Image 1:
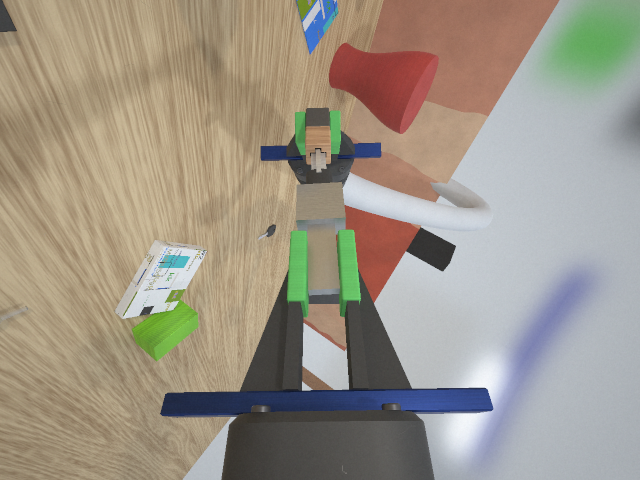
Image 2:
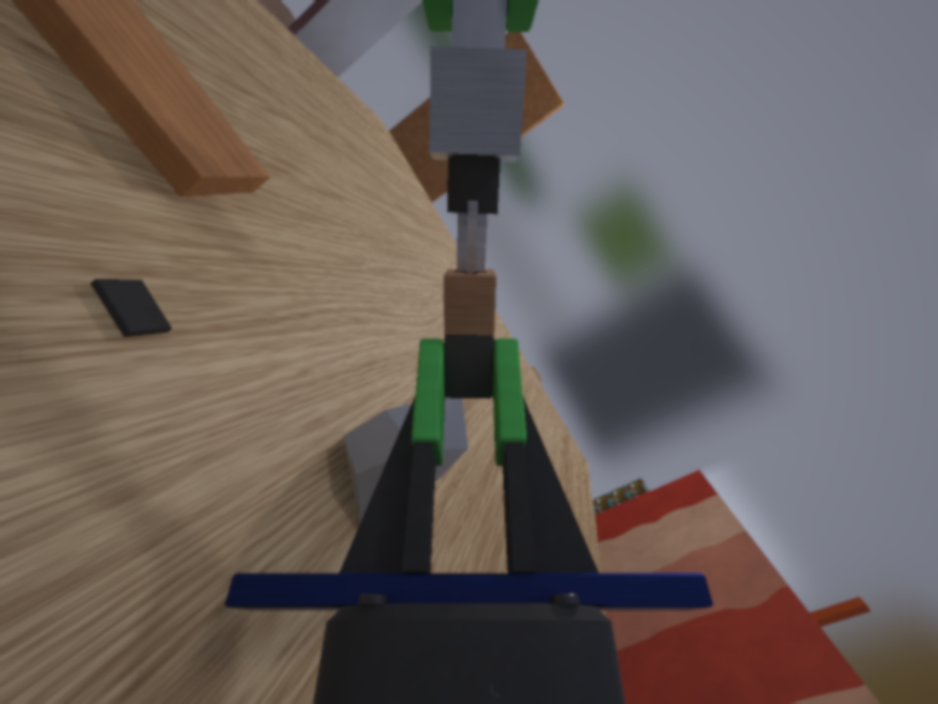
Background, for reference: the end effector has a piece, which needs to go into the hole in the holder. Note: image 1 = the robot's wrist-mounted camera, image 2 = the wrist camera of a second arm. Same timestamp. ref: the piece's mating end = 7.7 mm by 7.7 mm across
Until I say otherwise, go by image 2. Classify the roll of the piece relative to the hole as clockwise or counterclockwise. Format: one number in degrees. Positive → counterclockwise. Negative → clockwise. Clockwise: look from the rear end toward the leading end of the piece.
2

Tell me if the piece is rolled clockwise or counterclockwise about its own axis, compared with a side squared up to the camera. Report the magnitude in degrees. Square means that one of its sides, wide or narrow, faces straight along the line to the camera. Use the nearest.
Counterclockwise, 1°

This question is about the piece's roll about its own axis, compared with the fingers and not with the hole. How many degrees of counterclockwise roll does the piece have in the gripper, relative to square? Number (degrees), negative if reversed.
2

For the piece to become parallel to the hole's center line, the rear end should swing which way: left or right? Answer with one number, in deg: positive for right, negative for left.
-1

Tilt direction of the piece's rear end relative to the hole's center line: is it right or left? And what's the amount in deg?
Right, 1°

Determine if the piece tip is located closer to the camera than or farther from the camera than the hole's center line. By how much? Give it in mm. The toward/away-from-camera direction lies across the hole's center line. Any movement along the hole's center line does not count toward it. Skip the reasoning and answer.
Farther, 0.2 mm
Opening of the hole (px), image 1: (318, 154)
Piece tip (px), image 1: (318, 154)
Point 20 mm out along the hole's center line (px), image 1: (318, 180)
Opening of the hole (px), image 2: (470, 271)
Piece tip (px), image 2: (470, 270)
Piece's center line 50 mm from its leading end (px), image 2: (477, 53)
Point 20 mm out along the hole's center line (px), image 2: (471, 192)
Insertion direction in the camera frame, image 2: [-0.01, 0.95, 0.30]
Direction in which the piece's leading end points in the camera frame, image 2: [-0.03, 0.95, 0.30]
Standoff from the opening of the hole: 0.2 mm
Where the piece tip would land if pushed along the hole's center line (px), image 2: (470, 271)
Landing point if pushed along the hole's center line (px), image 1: (318, 154)
